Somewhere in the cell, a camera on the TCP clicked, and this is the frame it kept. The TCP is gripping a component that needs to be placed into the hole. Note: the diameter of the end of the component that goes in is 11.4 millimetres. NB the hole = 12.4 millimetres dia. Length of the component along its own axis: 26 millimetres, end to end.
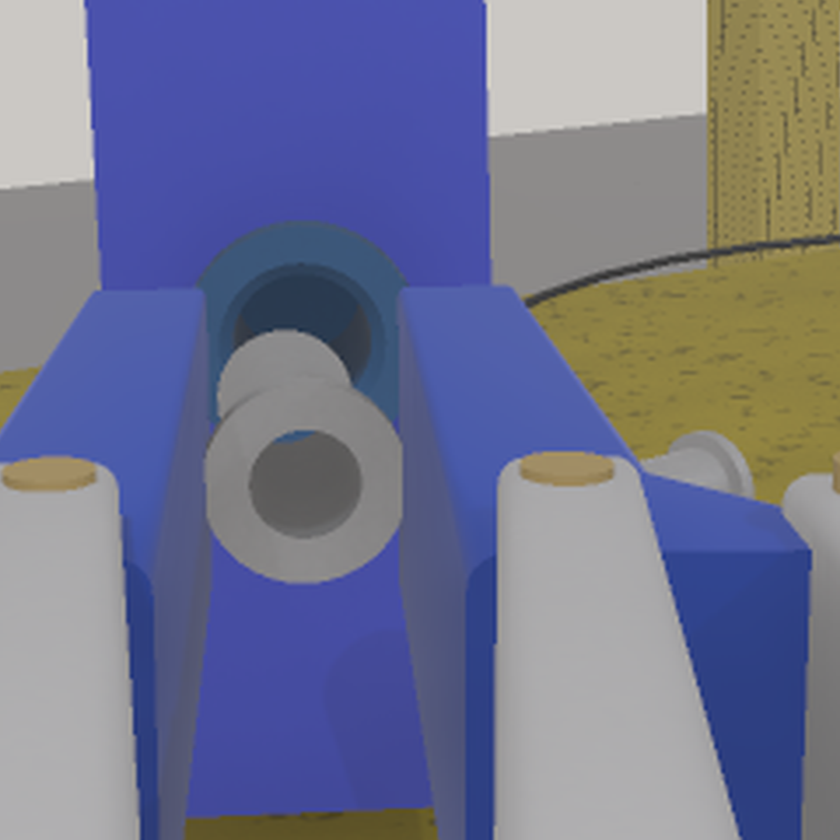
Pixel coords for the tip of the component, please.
(284, 395)
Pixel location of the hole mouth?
(302, 345)
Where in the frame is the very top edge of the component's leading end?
(284, 330)
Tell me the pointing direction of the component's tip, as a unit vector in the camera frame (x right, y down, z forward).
[-0.07, -0.22, 0.97]
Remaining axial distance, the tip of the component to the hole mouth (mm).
Unclear from nearly end-on: about 0 to 16 mm. A side view would help.
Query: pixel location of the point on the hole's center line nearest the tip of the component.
(303, 365)
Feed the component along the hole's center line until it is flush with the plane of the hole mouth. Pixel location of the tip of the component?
(283, 374)
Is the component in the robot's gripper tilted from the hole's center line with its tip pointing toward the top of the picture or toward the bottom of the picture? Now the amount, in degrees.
Up, 1°
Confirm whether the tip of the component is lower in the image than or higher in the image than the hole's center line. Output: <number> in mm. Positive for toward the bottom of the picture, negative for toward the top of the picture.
2.6
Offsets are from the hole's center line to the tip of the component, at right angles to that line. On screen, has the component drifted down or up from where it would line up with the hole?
Down
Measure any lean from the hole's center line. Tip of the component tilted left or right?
Left
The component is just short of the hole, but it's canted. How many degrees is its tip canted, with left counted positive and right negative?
+3°
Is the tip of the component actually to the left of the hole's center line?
Yes
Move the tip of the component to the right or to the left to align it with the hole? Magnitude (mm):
Right, 1.7 mm
